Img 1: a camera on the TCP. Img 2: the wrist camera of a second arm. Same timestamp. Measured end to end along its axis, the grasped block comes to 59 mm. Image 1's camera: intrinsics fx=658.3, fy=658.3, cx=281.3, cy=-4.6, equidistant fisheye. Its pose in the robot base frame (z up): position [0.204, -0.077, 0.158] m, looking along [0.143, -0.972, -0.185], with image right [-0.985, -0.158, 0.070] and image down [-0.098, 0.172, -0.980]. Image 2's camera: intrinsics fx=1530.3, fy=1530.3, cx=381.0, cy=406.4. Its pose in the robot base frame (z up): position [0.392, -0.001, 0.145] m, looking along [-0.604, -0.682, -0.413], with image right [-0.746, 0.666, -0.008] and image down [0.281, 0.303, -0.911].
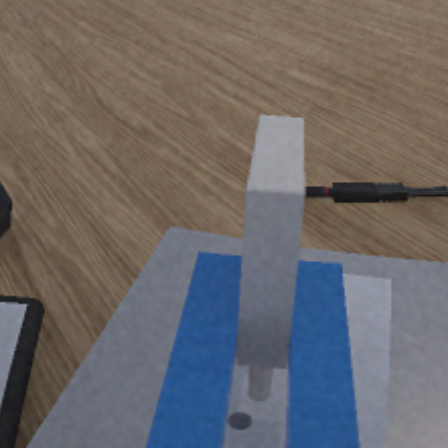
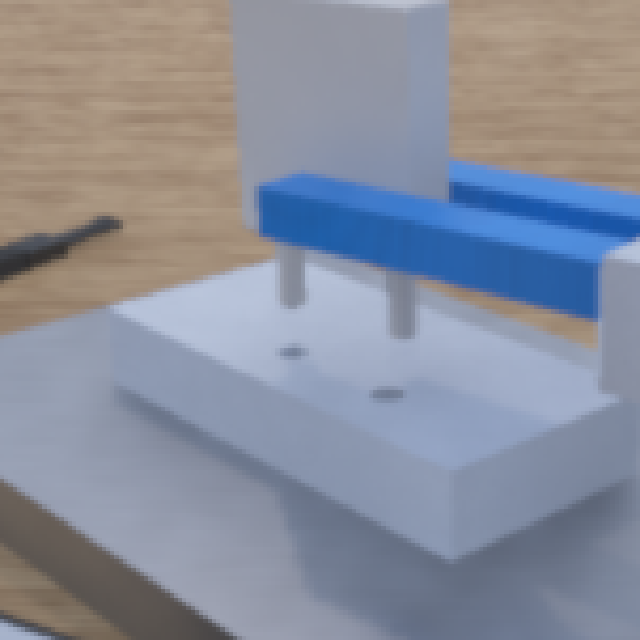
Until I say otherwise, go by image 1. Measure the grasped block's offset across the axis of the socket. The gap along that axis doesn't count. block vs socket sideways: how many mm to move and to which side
2 mm, left

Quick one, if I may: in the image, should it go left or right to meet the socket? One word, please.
left

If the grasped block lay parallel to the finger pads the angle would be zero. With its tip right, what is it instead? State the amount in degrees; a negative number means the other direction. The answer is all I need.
0

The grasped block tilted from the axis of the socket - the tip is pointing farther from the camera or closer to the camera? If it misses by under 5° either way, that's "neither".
neither

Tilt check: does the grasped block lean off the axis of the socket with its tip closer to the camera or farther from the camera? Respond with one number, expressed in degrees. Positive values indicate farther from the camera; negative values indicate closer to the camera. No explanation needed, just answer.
-1

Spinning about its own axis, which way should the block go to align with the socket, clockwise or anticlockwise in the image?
It should go clockwise.

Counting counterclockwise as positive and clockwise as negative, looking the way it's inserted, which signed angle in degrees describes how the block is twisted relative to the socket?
7°
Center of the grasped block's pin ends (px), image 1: (261, 359)
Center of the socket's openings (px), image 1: (250, 384)
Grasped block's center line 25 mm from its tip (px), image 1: (268, 280)
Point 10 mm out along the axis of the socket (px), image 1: (252, 357)
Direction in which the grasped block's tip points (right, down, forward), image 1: [-0.07, 0.98, 0.16]
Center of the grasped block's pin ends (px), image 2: (346, 320)
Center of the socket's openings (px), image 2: (338, 372)
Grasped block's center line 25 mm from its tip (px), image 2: (341, 188)
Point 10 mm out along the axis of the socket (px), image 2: (337, 322)
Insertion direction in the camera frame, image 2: [0.01, 0.91, 0.41]
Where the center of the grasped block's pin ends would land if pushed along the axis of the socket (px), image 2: (347, 369)
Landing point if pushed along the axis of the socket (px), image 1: (259, 385)

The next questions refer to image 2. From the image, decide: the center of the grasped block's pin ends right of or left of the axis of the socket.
Right

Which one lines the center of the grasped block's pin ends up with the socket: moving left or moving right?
Left
